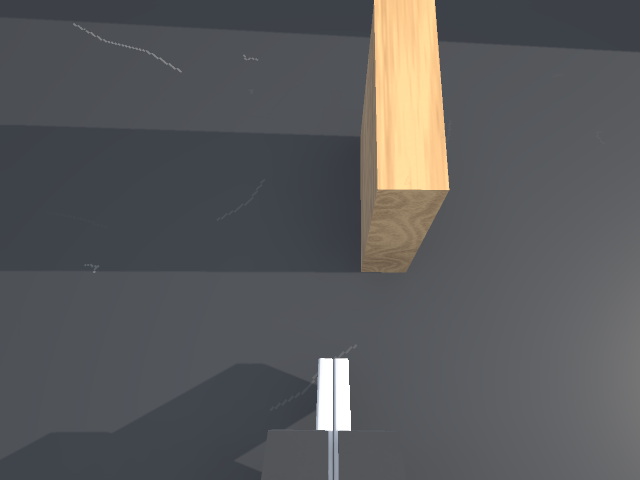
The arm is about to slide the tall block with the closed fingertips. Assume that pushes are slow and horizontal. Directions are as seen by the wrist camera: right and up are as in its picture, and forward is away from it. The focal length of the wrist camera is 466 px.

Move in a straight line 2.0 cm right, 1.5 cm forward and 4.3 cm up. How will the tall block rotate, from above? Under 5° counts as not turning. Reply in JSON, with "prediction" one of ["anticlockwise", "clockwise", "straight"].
{"prediction": "anticlockwise"}
